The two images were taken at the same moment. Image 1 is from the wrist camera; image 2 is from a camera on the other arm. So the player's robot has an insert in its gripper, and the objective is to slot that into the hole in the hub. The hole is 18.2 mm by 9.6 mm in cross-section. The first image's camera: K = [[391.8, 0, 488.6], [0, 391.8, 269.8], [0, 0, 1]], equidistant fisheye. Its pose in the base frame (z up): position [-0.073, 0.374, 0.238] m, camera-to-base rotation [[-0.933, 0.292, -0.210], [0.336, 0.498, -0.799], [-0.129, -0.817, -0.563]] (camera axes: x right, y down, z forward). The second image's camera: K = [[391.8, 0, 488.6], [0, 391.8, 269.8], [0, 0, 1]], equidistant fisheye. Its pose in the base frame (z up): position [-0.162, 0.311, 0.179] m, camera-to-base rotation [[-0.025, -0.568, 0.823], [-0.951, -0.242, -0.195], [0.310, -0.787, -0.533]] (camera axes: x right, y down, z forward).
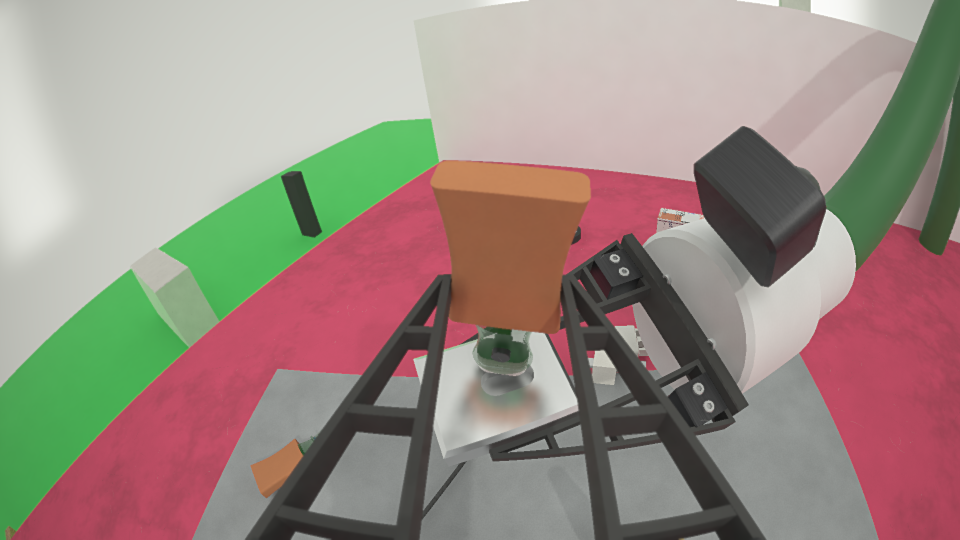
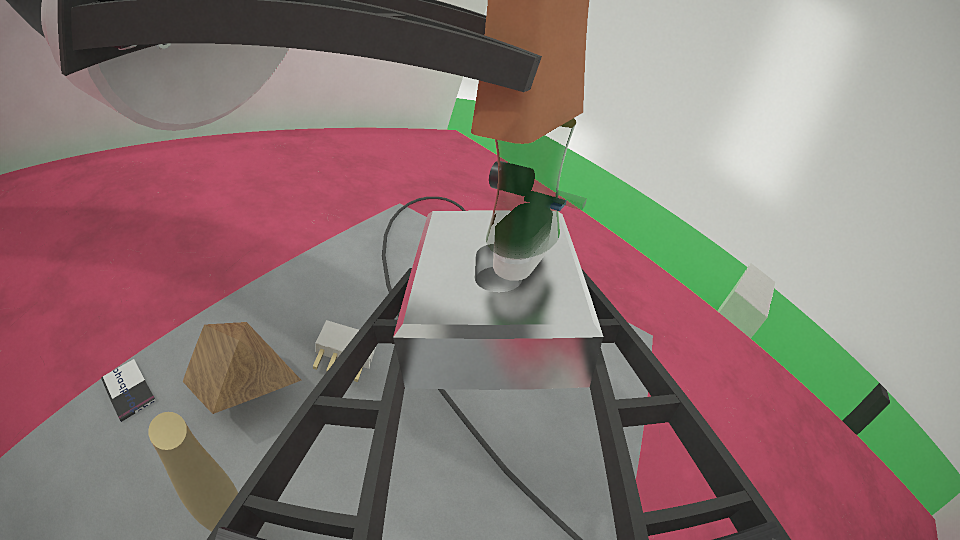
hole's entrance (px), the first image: (507, 378)
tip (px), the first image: (502, 364)
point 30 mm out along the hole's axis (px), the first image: (510, 334)
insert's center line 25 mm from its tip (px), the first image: (504, 322)
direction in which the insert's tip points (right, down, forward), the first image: [0.00, 0.66, 0.75]
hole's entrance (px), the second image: (498, 265)
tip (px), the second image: (521, 259)
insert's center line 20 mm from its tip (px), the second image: (530, 169)
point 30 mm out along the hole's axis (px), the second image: (499, 123)
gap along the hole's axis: 1.5 mm
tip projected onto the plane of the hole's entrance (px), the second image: (520, 265)
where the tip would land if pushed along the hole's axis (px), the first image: (502, 366)
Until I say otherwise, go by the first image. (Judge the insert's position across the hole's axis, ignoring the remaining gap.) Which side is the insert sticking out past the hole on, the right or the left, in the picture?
left
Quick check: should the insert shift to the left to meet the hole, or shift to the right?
It should shift to the right.
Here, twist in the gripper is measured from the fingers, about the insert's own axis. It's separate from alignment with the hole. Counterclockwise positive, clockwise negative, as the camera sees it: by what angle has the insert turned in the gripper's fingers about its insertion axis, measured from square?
-7.9°
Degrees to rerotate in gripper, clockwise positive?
-7.9°
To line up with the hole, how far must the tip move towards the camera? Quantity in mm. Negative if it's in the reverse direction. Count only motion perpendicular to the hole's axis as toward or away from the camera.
4.4
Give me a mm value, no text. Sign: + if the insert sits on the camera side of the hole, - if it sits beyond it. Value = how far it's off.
-4.4
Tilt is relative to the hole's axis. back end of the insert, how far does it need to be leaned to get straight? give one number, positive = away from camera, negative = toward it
-3.1°
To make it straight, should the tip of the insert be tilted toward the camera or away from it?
The tip should be tilted 3.1° away from the camera.
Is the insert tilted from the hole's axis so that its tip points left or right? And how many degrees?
0.7° left
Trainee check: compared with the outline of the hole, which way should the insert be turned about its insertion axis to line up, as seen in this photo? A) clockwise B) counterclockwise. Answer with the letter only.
B
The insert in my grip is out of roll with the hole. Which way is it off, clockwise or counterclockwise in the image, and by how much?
Clockwise, by 28.6°.
